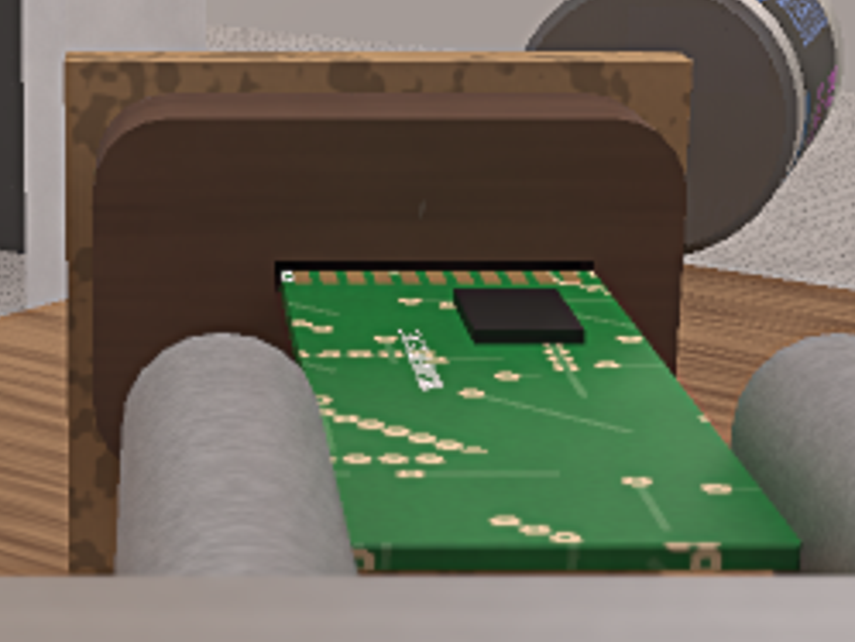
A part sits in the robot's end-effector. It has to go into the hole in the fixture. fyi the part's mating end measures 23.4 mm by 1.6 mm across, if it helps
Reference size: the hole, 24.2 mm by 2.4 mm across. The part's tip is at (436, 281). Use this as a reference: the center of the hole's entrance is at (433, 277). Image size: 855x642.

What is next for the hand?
It's lined up and straight, so slide it straight in.
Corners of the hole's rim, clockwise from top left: (274, 261), (594, 261), (592, 292), (273, 292)
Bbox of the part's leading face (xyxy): [280, 270, 592, 291]
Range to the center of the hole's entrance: 18.9 cm
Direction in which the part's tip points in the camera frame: [0.00, -0.29, 0.96]
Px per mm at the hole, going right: 13.2

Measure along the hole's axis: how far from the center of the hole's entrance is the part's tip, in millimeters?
Can't tell exactly when looking along the axis: probably 0 to 12 mm. A side view would help.
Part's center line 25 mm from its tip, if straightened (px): (477, 366)
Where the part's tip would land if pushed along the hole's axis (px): (433, 276)
